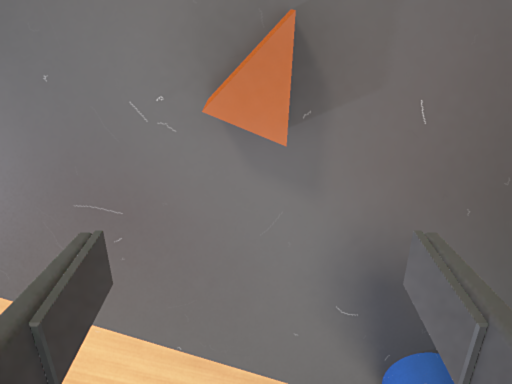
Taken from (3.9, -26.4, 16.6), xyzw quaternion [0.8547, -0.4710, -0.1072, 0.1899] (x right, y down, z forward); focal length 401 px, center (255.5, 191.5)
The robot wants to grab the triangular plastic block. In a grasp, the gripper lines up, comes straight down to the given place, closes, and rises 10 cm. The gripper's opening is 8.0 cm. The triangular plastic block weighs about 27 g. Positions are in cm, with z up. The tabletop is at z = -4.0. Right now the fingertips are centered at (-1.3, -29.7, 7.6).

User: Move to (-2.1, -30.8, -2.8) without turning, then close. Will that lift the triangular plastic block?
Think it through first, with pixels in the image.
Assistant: Open fingertips: (189, 162) and (344, 162)
Their height above the table: 1.2 cm
Way in: clear.
Between the pads: nothing. They close 0.5 cm to the side of it.
Answer: No

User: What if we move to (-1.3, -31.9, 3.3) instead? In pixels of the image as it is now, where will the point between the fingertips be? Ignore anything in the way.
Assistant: (306, 217)

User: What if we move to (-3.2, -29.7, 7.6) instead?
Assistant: (222, 304)
